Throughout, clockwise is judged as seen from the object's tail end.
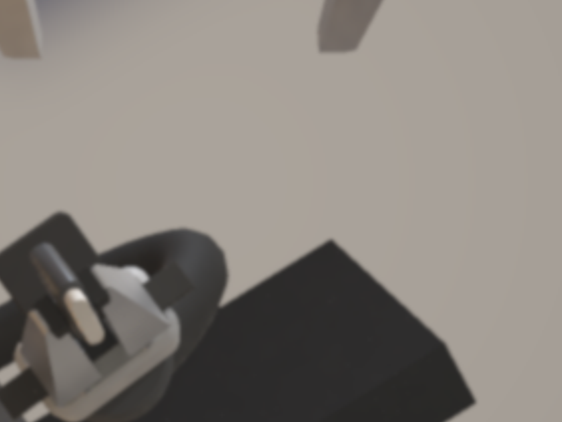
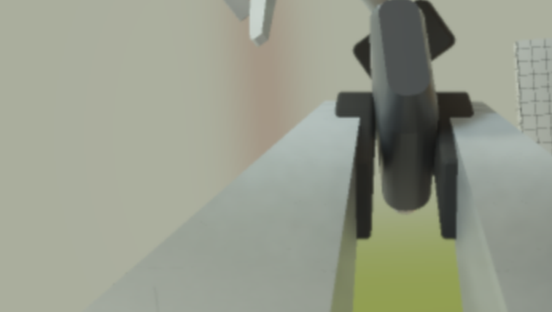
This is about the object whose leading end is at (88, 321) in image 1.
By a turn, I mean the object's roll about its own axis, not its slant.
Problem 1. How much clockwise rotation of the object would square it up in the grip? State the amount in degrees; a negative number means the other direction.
6

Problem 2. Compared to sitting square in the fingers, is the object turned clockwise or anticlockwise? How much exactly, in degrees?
anticlockwise, 6°

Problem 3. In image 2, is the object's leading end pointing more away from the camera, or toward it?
away
